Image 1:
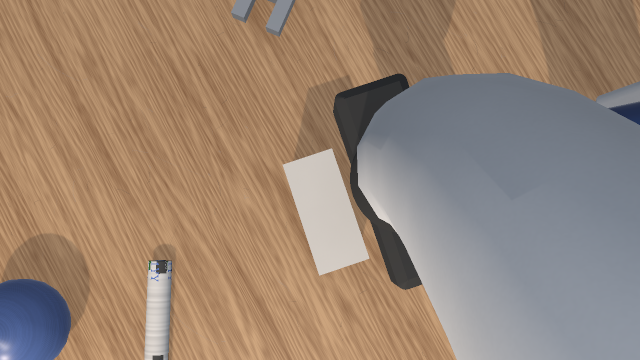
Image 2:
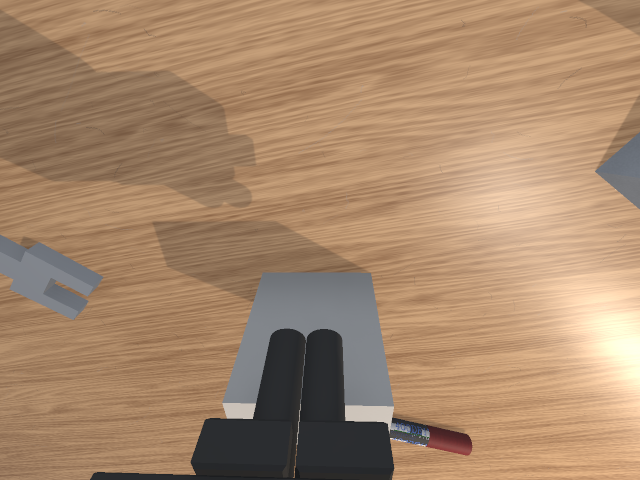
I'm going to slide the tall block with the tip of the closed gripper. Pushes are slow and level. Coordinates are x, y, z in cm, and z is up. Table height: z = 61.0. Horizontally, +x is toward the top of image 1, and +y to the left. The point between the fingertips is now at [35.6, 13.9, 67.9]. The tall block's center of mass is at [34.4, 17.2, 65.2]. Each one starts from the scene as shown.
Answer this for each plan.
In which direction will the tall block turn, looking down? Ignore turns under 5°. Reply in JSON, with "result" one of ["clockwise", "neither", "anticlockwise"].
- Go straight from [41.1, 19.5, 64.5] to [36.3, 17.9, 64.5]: {"result": "neither"}
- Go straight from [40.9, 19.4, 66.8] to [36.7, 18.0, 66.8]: {"result": "neither"}
